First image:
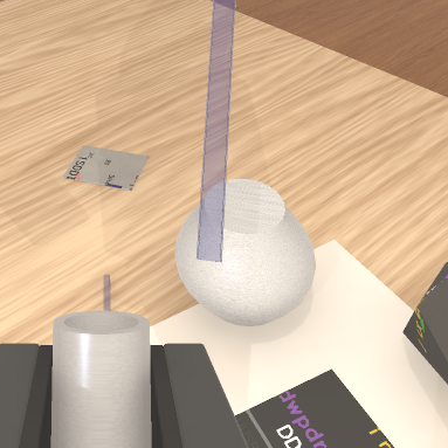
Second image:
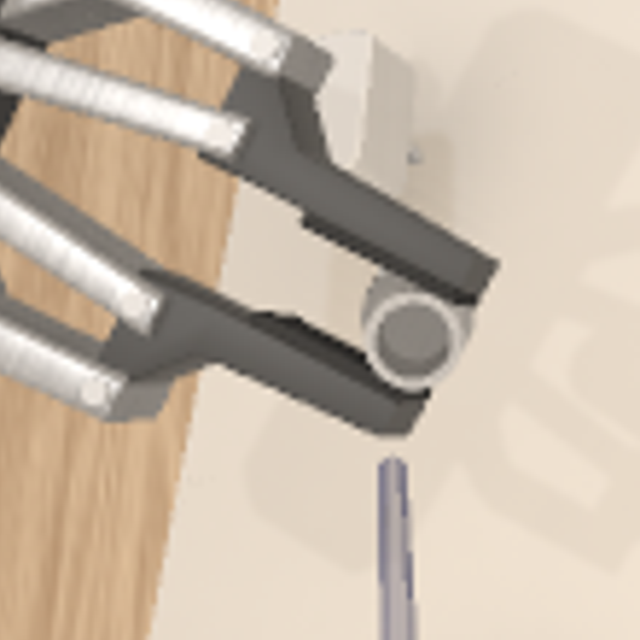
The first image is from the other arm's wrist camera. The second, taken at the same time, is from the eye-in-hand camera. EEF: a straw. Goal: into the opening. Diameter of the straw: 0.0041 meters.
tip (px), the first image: (209, 260)
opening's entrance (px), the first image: (101, 321)
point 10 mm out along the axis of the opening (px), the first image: (101, 251)
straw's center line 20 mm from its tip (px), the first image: (216, 137)
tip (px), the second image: (392, 469)
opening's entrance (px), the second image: (413, 341)
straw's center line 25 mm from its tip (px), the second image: (394, 525)
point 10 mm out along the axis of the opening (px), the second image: (412, 346)
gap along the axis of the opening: 0.0078 m
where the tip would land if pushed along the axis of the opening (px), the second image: (393, 462)
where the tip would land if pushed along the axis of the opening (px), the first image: (210, 312)
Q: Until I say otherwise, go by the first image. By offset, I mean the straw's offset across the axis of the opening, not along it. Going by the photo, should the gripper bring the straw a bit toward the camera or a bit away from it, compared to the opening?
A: A bit toward the camera, 7.1 mm.
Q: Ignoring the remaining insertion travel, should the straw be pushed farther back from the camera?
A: No.
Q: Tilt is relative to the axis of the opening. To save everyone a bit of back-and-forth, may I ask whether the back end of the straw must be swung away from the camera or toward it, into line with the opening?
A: Toward
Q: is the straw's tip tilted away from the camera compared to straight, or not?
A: no
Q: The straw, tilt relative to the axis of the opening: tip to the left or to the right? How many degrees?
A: 6.3° left
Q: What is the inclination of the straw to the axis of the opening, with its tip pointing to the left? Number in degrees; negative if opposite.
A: 6.3
